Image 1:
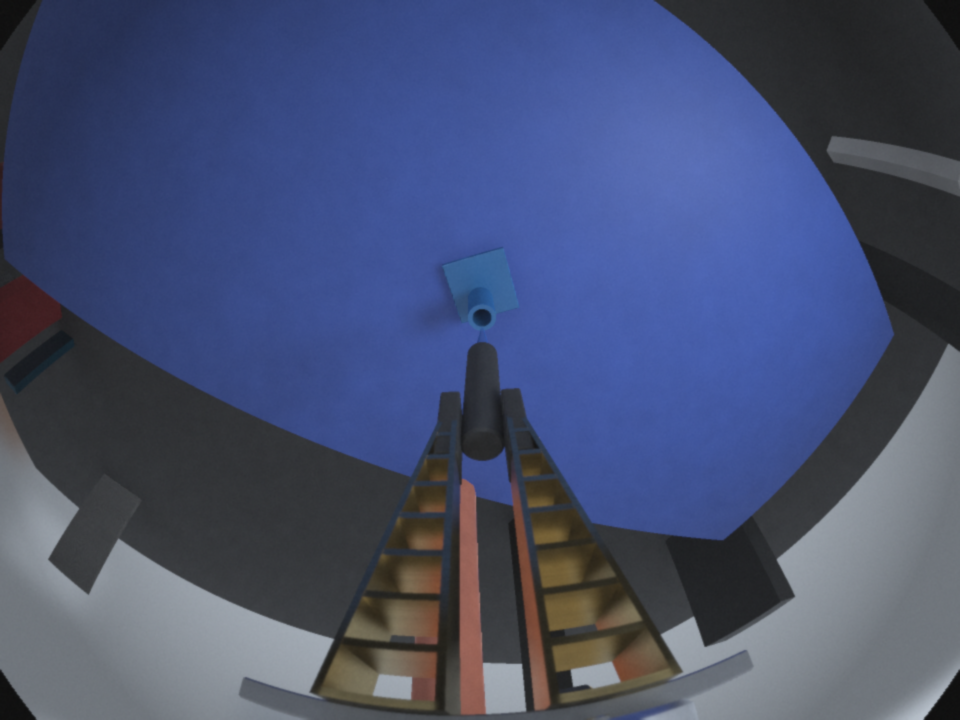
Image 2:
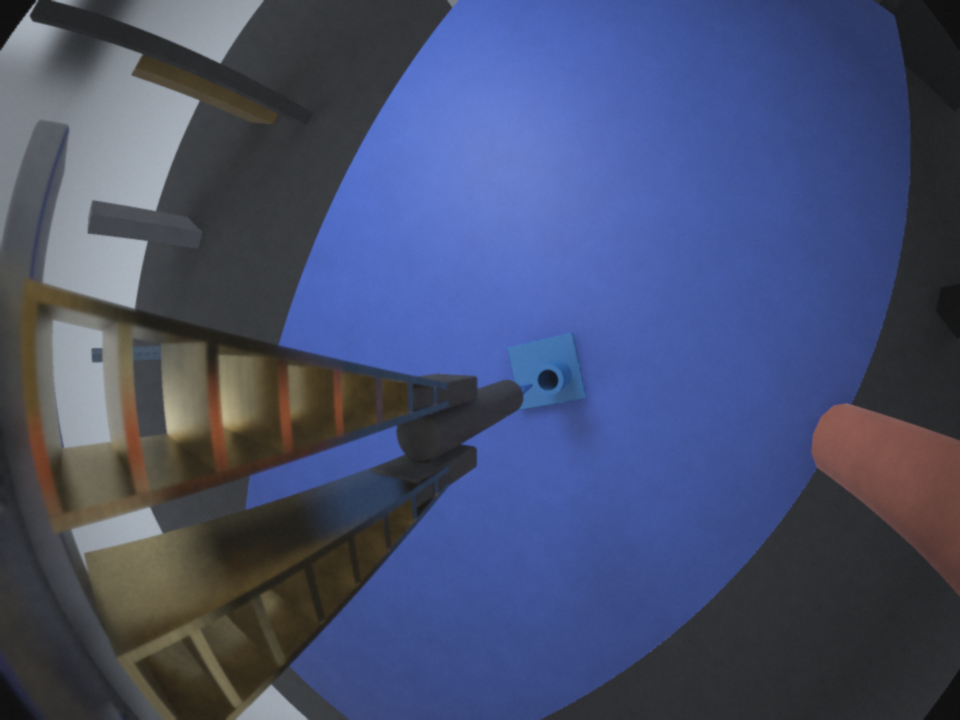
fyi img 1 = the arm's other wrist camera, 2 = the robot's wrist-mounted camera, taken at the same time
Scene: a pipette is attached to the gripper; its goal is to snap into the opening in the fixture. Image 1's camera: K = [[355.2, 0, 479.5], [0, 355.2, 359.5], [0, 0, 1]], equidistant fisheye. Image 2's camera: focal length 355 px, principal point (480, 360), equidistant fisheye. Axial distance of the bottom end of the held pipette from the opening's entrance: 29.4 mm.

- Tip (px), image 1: (482, 329)
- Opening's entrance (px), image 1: (482, 317)
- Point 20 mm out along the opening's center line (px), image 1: (483, 328)
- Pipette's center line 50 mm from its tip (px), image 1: (482, 363)
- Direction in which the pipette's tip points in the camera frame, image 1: [0.01, -0.46, 0.89]
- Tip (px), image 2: (531, 385)
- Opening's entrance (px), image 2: (547, 380)
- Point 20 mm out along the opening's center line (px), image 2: (541, 383)
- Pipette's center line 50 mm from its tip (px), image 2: (500, 399)
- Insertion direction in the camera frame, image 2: [0.39, -0.04, 0.92]
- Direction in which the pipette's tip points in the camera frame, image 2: [0.43, -0.07, 0.90]
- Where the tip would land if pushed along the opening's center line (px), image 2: (541, 380)
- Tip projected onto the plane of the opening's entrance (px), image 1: (481, 312)
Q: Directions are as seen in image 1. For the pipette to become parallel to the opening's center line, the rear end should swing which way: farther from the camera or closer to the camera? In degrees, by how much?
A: Farther, 3°
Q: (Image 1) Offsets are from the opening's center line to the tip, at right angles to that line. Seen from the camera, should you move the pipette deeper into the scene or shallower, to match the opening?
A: Deeper
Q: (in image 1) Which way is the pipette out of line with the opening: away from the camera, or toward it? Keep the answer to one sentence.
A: It is out of line toward the camera.
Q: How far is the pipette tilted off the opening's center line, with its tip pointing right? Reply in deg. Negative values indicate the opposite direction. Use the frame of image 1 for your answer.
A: 2
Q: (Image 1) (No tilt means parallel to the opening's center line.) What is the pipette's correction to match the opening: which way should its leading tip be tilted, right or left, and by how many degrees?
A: Left, 2 degrees
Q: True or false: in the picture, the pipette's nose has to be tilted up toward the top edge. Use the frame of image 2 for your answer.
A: False
